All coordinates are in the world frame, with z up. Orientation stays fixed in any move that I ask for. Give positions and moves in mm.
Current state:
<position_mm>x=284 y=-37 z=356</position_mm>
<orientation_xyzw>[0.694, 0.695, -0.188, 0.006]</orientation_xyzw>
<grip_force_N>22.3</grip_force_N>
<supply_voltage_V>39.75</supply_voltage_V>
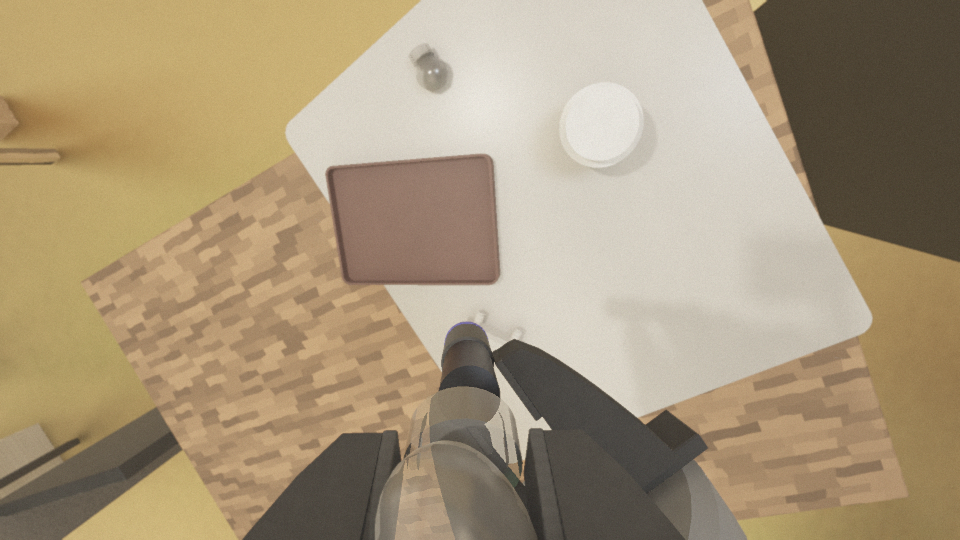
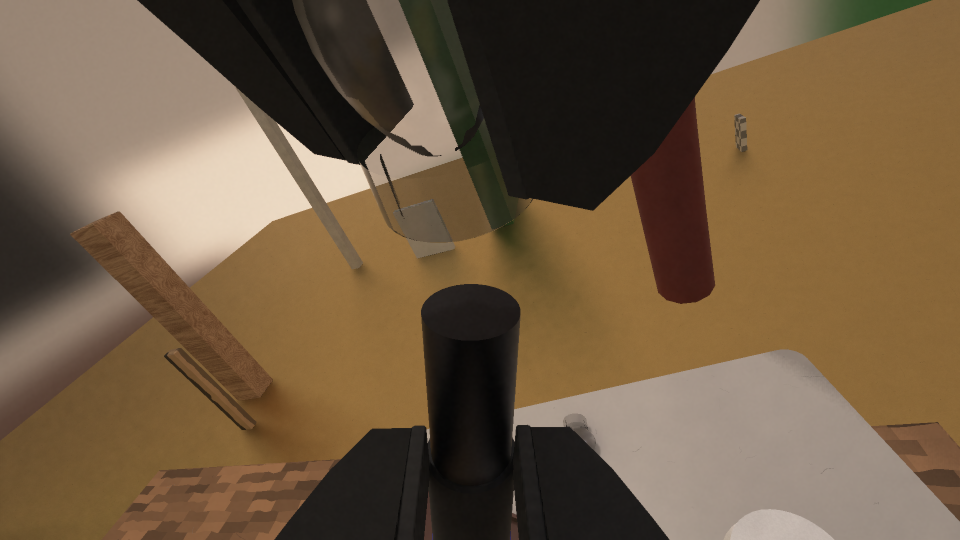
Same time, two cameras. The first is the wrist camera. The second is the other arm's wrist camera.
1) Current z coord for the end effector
356
